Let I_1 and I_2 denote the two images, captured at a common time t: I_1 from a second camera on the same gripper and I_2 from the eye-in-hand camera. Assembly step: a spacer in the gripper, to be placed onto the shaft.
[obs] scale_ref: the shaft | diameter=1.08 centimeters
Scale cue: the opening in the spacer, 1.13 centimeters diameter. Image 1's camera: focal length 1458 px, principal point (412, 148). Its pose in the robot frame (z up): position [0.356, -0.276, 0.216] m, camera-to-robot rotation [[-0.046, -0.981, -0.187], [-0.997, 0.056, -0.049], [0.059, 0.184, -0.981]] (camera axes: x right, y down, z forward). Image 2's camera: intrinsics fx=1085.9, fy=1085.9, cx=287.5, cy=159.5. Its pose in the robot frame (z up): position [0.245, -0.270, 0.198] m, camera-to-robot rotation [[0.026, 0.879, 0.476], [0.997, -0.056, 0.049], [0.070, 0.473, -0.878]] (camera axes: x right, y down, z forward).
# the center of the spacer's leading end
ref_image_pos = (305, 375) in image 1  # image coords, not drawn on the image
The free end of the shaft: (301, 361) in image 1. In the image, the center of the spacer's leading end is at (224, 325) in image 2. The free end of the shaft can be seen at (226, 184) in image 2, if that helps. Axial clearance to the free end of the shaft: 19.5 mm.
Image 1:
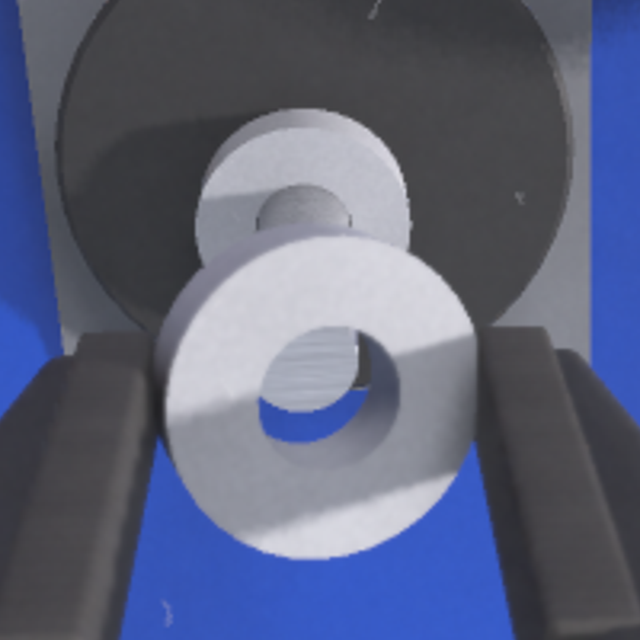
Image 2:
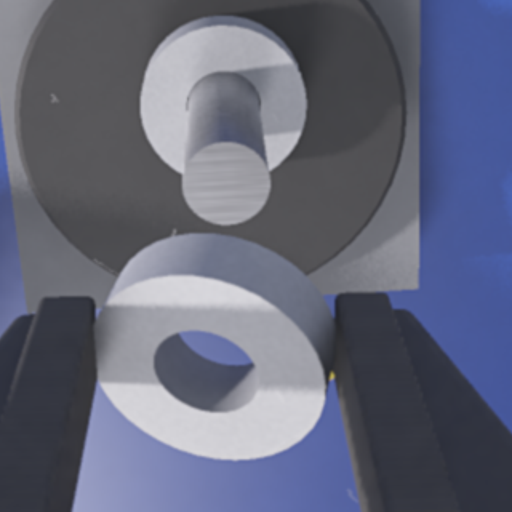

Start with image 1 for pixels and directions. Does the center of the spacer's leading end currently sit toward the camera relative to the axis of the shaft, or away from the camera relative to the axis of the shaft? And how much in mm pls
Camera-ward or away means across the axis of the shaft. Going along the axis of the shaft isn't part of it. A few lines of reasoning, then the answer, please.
Image 1: leading end at (305, 375), shaft at (301, 361)
Image 2: leading end at (224, 325), shaft at (226, 184)
Let g be the gap along the axis, d the offset away from image 1's camera, and s the offset to the right in image 1
s ≈ 0.3 mm
In image 1 it looks 1.1 mm out along the axis: 0.46 g + 0.89 d = 1.1
In image 2 it looks 15.3 mm out along the axis: 0.35 g - 0.93 d - 0.04 s = 15.3
Solving: g = 19.8 mm, d = -9.0 mm
Answer: 9.0 mm toward
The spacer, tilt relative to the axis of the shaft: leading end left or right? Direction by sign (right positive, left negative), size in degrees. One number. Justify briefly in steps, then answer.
Leading end at (305, 375)
10 mm back along its center line: (340, 407)
If it were straight, that would be at (304, 439)
The difference has a component of 35.8 px right
At about 13.5 px/mm, that's 35.8 / 13.5 = 2.7 mm
Its tail end leans asin(2.7 / 10) = 16° that way, so its leading end points left
Answer: -16
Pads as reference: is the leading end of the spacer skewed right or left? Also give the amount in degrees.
16° left
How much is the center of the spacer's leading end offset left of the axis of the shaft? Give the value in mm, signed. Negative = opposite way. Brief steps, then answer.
Leading end at (305, 375), shaft at (301, 361)
Gap along the axis ≈ 19.5 mm
Pushed straight on, it lands at (305, 274)
Its miss has a component of 3.1 px right
Scale that way ≈ 10.64 px/mm
Offset = 3.1 / 10.64 = 0.3 mm
Answer: -0.3
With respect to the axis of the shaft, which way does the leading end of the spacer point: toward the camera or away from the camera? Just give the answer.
away
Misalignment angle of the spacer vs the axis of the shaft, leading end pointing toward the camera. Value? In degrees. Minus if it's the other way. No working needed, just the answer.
-14
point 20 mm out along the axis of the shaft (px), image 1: (300, 475)
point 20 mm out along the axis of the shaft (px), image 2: (228, 251)
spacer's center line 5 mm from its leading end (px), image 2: (212, 356)
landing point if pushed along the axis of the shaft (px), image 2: (222, 251)
